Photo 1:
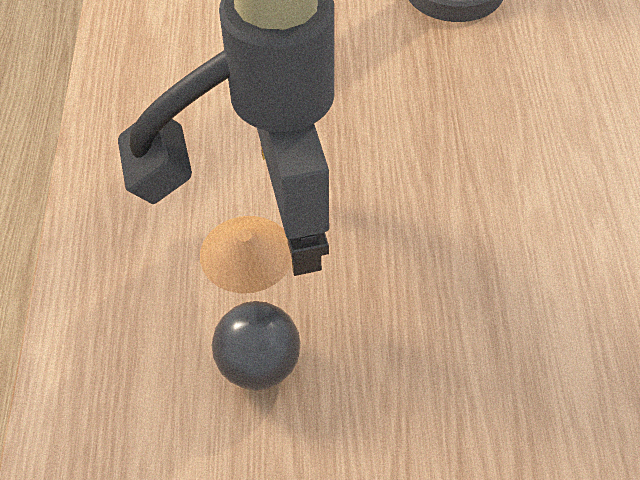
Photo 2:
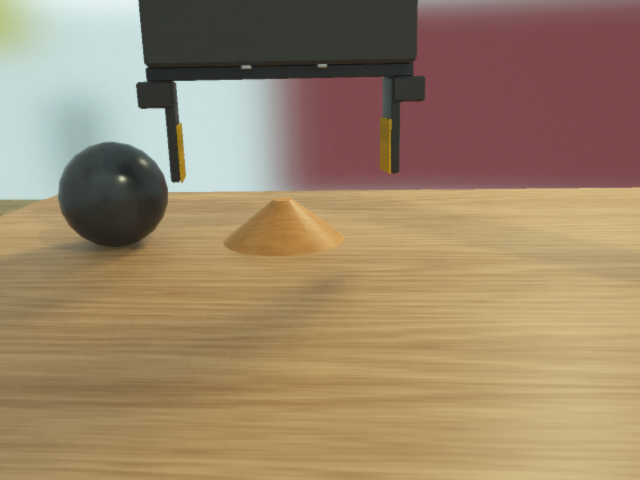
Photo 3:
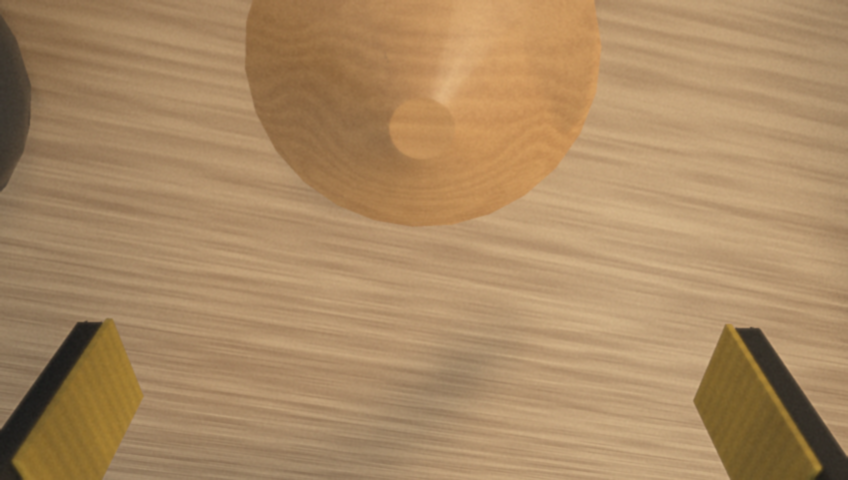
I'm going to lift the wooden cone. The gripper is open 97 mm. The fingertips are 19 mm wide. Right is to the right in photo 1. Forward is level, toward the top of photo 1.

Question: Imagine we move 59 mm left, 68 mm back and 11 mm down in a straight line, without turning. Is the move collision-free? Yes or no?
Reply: No
